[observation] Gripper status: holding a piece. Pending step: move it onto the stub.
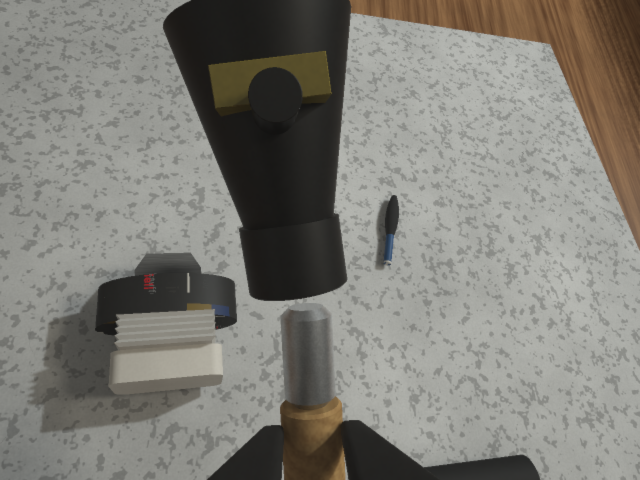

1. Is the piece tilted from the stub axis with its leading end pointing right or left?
right

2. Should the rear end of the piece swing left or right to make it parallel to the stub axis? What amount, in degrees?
right, 5°

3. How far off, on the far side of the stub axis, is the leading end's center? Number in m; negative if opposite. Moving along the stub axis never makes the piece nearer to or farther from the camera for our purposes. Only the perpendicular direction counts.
-0.016

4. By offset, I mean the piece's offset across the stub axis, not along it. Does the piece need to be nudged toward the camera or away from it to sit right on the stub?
Away from it

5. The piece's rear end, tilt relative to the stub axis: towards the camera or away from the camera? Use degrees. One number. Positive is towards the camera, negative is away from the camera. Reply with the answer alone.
3

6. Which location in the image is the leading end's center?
(298, 287)

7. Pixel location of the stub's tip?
(305, 306)

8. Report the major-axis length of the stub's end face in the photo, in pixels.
35 px

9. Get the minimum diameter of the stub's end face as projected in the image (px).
8 px

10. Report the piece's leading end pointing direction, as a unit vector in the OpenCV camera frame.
[0.14, 0.98, 0.13]

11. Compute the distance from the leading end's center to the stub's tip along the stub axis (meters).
0.007 m

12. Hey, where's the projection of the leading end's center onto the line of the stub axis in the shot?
(303, 272)

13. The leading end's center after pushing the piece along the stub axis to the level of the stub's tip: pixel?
(301, 328)
